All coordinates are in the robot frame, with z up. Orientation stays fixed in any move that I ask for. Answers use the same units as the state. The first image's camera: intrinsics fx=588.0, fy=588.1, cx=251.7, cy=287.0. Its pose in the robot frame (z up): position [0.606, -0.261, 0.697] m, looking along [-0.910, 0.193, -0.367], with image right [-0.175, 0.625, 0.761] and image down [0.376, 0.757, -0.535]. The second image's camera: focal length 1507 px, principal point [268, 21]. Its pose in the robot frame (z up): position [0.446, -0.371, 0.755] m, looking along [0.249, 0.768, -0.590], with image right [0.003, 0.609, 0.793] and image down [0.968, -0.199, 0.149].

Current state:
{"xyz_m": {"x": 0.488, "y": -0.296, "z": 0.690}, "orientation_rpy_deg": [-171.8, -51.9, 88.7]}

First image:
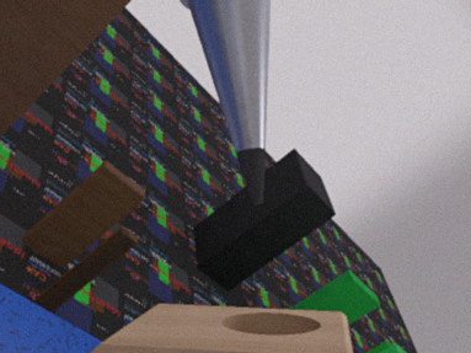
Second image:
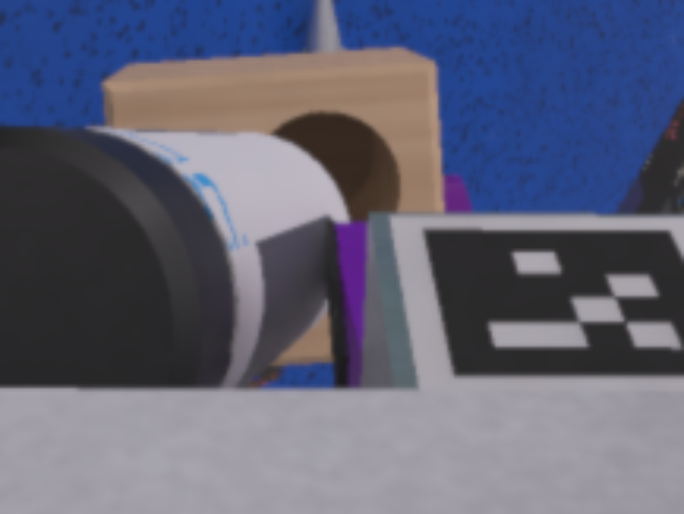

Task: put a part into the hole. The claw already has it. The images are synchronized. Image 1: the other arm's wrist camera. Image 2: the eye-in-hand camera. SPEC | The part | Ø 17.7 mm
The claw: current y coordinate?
-0.296 m
